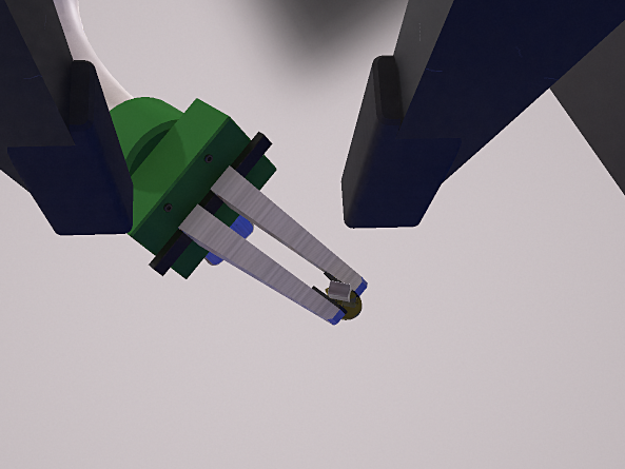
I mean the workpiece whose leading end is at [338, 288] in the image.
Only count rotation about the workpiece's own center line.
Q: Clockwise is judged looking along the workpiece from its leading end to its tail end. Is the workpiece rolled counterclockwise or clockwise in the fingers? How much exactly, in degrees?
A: 27.4 degrees counterclockwise
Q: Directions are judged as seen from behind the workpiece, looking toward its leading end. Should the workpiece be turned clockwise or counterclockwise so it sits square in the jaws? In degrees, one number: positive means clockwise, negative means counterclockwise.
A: -27.4
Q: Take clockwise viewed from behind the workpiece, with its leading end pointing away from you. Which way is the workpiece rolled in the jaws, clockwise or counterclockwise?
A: clockwise
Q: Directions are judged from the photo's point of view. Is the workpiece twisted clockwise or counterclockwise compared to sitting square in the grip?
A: counterclockwise
